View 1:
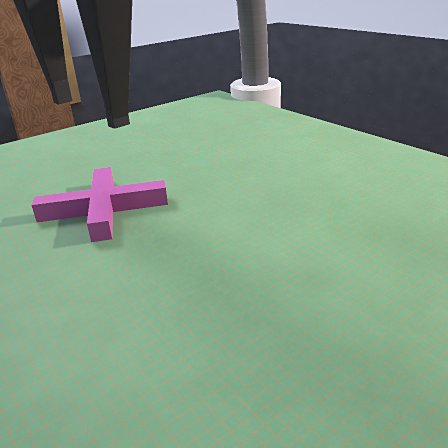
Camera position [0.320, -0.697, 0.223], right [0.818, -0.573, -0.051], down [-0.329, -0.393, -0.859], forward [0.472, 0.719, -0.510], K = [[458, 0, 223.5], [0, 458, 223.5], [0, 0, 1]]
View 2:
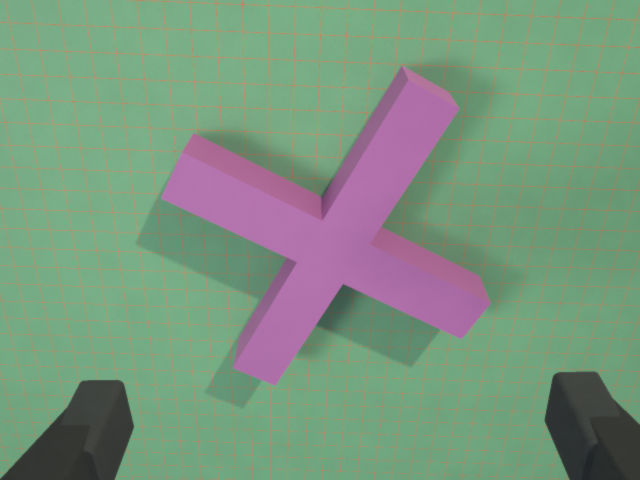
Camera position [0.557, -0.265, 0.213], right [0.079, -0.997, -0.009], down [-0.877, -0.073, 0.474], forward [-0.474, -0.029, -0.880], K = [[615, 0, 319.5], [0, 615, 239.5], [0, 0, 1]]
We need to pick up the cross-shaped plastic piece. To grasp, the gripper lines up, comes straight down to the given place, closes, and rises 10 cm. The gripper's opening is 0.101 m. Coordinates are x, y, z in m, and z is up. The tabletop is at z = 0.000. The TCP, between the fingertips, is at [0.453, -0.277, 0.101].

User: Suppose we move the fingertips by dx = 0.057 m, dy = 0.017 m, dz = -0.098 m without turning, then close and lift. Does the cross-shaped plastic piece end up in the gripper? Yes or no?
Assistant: No

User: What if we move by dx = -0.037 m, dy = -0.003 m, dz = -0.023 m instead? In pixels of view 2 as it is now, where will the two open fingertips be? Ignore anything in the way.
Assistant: [169, 442] and [501, 437]

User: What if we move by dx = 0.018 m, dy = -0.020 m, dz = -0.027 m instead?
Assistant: [229, 288] and [608, 280]

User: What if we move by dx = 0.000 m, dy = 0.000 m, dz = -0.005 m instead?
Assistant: [135, 389] and [540, 382]
